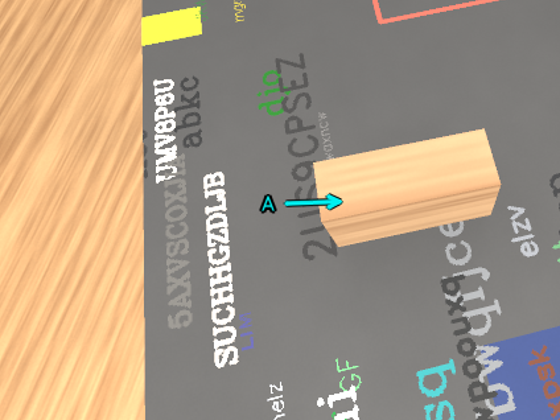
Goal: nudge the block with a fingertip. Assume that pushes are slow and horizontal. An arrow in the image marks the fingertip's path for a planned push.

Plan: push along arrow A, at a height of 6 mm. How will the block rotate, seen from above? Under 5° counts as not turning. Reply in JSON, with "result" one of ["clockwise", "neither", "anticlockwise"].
{"result": "neither"}

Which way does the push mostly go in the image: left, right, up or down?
right
